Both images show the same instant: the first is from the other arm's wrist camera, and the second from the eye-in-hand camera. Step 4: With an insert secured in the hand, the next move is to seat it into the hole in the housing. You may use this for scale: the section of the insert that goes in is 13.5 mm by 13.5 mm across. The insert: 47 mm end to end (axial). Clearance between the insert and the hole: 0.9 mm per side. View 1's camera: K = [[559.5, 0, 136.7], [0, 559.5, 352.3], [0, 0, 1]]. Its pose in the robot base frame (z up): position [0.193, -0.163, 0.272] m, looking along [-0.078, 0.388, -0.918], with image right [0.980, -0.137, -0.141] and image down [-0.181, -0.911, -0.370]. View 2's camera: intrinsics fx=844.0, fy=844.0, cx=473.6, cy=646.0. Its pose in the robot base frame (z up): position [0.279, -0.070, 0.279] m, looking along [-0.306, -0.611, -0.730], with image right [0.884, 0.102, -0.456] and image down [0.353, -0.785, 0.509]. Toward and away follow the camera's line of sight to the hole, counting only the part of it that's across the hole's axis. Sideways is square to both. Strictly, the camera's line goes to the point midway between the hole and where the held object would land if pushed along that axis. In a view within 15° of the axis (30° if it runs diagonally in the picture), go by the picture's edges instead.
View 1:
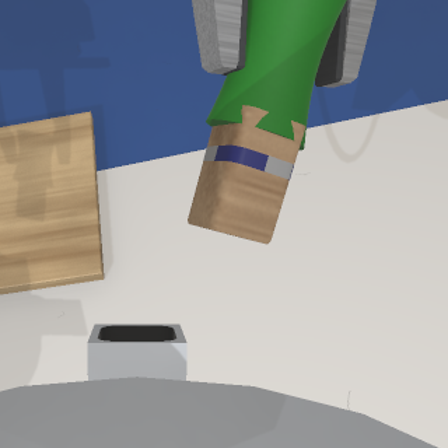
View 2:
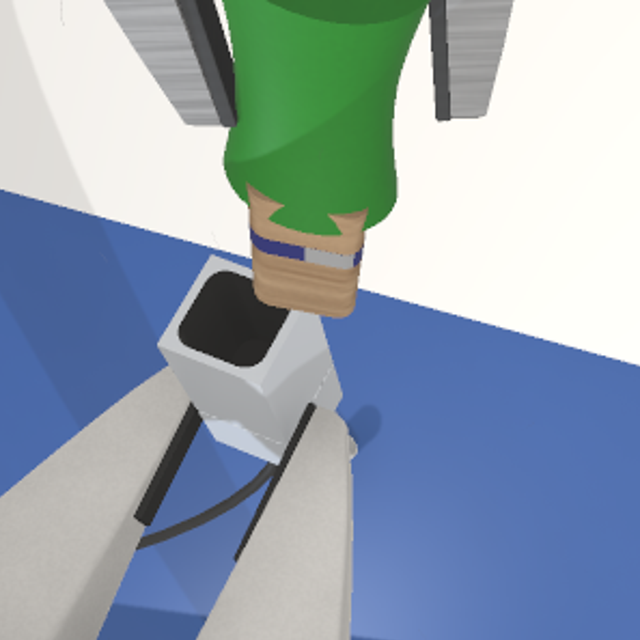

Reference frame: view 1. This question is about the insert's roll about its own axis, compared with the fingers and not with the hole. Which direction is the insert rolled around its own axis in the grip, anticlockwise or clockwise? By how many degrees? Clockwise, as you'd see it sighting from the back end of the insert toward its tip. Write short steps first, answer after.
Across its tip, its midline runs from (198, 226) to (254, 241)
Square in the fingers, that would run from (200, 226) to (252, 240)
So it's rolled about 6° clockwise
Answer: Clockwise, 6°

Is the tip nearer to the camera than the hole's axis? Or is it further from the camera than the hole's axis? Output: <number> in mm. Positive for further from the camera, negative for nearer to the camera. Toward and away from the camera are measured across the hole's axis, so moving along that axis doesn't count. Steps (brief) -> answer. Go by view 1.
View 1: tip at (227, 234), hole at (137, 332)
View 2: tip at (308, 268), hole at (235, 318)
Let g be the gap along the axis, d the offset away from view 1's camera, and s the offset to the right in view 1
s ≈ 17.4 mm
In view 1 it looks 19.2 mm out along the axis: 0.98 g + 0.2 d - 0.02 s = 19.2
In view 2 it looks 11.9 mm across the axis (right is positive): 0.8 d + 0.6 s = 11.9
Solving: g = 19.6 mm, d = 1.8 mm
Answer: 1.8

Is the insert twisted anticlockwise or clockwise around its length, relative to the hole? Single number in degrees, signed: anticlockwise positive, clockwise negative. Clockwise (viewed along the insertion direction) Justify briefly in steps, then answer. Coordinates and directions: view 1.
Across its tip, its midline runs from (198, 226) to (254, 241)
Matched to the hole, that would run from (195, 225) to (258, 242)
So it's rolled about 19° anticlockwise
Answer: 19

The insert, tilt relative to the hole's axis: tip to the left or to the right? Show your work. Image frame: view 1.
Tip at (227, 234)
30 mm back along its center line: (273, 70)
If it were straight, that would be at (233, 64)
The difference has a component of 41.0 px to the right
At about 5.58 px/mm, that's 41.0 / 5.58 = 7.3 mm
Its back end leans asin(7.3 / 30) = 14° that way, so its tip points to the left
Answer: Left
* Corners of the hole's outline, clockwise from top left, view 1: (101, 325), (172, 325), (178, 341), (96, 341)
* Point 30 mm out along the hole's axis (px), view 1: (137, 177)
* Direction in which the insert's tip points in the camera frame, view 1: [-0.25, 0.94, 0.23]
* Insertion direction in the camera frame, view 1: [0.00, 0.97, 0.24]
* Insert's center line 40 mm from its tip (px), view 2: (319, 10)
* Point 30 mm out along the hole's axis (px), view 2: (167, 168)
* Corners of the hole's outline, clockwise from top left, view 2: (215, 265), (299, 296), (255, 373), (170, 340)
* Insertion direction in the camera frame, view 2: [0.01, 0.26, 0.97]
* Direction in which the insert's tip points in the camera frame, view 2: [-0.21, 0.15, 0.96]
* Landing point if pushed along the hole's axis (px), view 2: (333, 353)
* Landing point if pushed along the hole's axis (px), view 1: (223, 332)

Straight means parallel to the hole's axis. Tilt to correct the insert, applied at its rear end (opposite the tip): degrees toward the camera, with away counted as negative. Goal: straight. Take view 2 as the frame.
-10°

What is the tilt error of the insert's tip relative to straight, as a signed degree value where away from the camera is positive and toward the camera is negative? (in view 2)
+10°
